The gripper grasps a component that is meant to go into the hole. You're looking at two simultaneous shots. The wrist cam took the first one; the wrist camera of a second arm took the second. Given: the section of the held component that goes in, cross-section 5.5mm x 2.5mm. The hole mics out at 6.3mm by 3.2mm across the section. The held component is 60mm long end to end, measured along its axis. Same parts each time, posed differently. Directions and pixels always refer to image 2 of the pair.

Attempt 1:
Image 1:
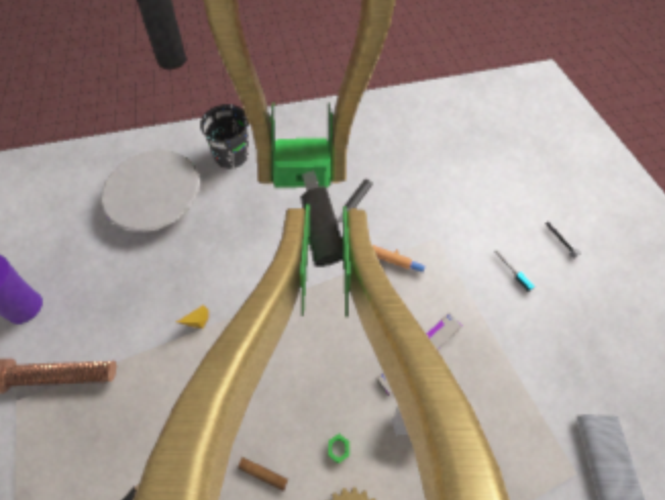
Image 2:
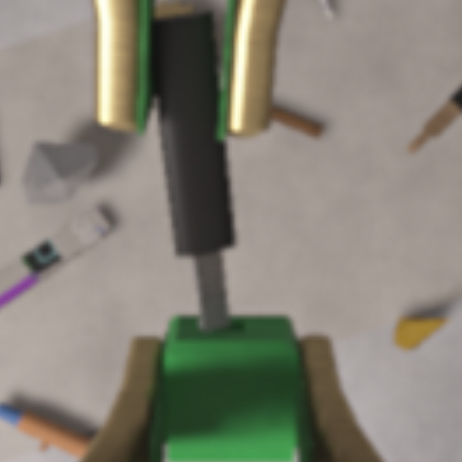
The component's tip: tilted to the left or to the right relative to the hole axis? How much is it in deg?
5.3 degrees right
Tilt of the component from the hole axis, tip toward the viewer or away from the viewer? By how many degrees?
0.1 degrees toward
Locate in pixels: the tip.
[215, 326]
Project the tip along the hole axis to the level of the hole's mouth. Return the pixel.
[215, 332]

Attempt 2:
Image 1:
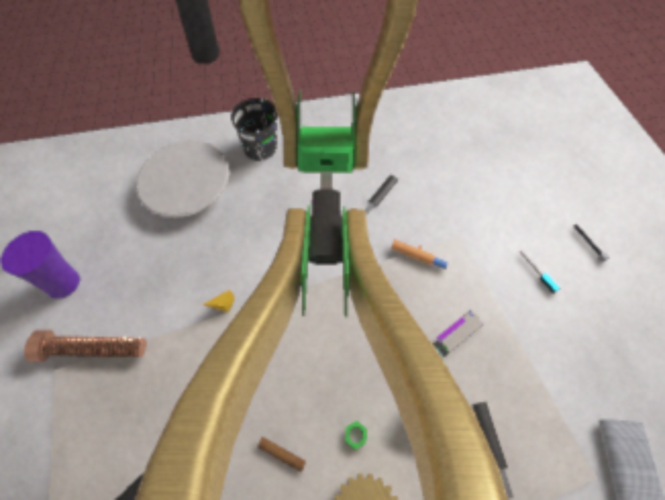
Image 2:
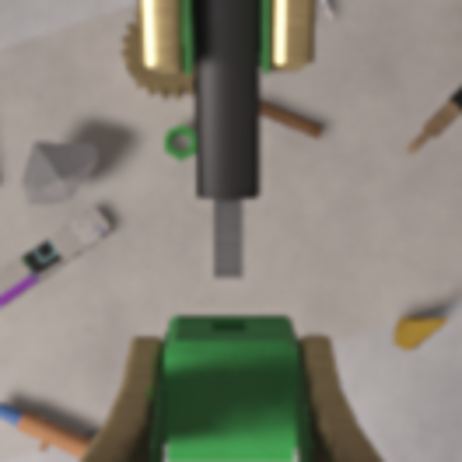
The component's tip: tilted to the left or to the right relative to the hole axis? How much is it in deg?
0.0 degrees
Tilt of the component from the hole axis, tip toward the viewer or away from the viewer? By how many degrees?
0.0 degrees
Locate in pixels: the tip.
[228, 275]
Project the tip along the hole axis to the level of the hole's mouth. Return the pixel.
[228, 325]
